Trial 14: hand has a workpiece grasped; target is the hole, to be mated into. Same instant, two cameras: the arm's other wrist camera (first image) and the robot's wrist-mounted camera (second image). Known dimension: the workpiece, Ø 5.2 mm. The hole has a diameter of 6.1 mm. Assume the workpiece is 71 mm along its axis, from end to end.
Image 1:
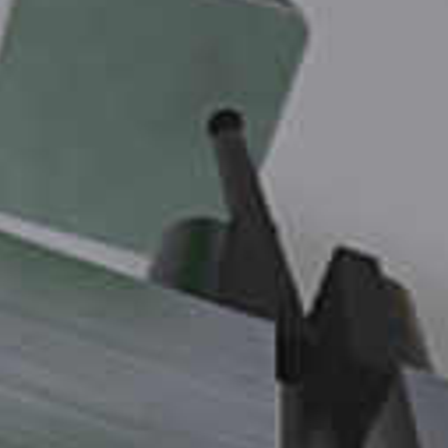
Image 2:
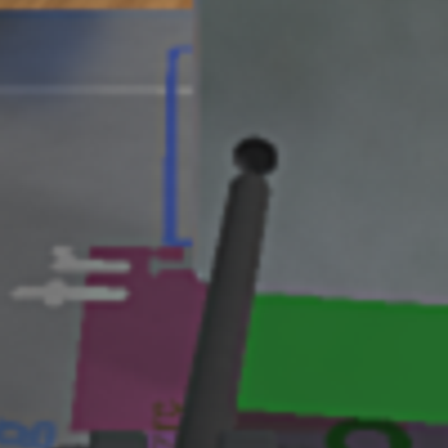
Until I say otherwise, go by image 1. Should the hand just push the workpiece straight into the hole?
Yes. It's lined up and straight, so guide it straight in.
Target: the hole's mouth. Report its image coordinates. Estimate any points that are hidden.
[225, 127]
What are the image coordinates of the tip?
[229, 144]
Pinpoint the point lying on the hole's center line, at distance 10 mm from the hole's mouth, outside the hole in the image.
[231, 144]
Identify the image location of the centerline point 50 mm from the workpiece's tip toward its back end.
[266, 272]
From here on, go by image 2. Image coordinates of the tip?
[249, 190]
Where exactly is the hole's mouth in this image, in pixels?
[255, 157]
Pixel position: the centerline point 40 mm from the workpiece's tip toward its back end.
[213, 388]
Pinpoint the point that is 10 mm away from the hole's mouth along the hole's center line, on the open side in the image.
[247, 196]
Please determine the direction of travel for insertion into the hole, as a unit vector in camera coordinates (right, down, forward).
[0.14, -0.44, 0.89]
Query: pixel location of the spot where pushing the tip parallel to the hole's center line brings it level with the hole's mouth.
[256, 155]
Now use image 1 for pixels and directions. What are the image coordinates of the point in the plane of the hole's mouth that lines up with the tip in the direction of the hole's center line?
[224, 128]
